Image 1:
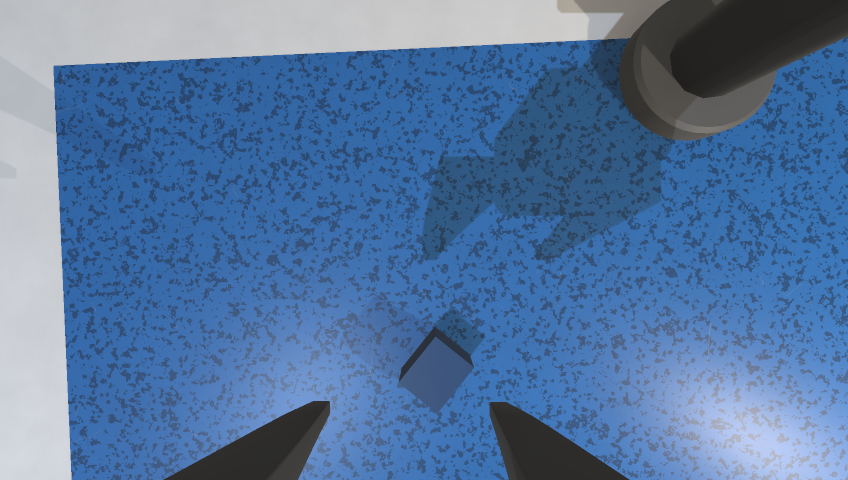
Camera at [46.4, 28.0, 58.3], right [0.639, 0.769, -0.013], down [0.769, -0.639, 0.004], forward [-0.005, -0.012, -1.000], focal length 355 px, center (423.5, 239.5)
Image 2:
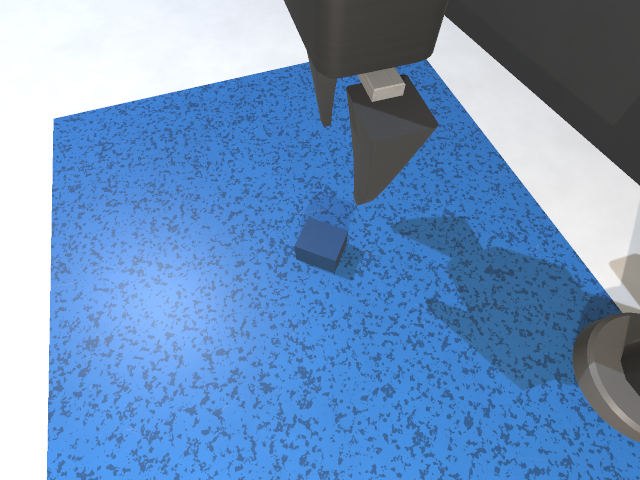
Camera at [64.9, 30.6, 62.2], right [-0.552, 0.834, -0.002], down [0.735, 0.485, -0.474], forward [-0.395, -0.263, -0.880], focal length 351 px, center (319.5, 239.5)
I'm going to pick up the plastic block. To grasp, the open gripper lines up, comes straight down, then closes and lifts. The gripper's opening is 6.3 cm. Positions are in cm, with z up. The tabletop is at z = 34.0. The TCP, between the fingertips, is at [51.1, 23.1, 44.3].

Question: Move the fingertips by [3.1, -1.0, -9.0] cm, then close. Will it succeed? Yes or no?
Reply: No

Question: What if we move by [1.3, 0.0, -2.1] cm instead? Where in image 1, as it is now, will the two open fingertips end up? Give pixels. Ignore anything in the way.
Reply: [361, 407] and [499, 408]

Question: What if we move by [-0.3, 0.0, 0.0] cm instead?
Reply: [325, 401] and [485, 402]

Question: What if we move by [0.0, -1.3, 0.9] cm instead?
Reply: [297, 440] and [467, 441]

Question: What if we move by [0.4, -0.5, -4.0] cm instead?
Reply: [349, 382] and [473, 383]

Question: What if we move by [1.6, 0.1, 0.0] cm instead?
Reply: [358, 436] and [517, 437]

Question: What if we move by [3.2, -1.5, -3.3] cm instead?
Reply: [367, 443] and [495, 444]

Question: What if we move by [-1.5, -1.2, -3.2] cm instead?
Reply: [309, 367] and [438, 367]
